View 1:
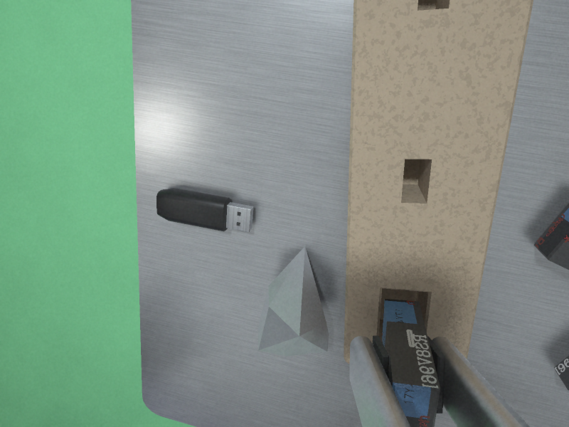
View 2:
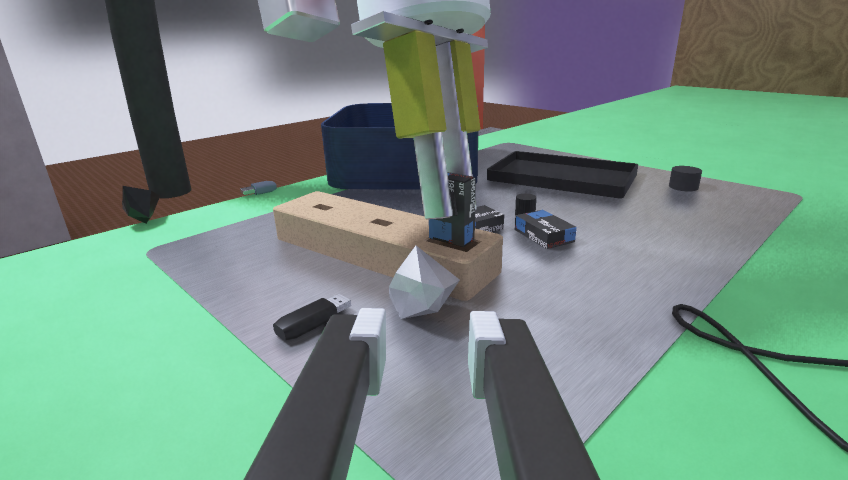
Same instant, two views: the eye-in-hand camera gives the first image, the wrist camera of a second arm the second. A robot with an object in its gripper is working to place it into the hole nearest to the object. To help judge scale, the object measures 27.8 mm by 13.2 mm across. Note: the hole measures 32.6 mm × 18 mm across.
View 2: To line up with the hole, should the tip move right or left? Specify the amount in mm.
0 mm

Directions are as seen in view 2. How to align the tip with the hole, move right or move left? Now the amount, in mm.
0 mm

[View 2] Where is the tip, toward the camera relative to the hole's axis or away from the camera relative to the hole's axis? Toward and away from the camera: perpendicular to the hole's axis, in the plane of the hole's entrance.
toward

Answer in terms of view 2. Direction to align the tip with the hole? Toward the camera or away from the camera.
away

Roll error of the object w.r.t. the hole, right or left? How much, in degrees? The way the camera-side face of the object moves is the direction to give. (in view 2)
0°
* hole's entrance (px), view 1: [402, 324]
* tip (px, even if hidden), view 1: [398, 327]
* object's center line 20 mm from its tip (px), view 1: [403, 362]
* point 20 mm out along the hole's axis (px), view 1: [407, 359]
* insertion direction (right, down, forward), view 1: [0.20, -0.36, 0.91]
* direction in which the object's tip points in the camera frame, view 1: [0.20, -0.36, 0.91]
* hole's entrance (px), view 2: [452, 240]
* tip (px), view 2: [451, 239]
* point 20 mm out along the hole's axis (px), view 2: [452, 213]
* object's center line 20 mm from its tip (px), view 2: [451, 211]
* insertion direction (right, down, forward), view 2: [0.03, 0.91, 0.41]
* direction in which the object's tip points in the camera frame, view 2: [0.03, 0.91, 0.41]
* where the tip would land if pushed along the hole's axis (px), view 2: [451, 241]
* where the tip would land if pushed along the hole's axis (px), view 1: [398, 325]
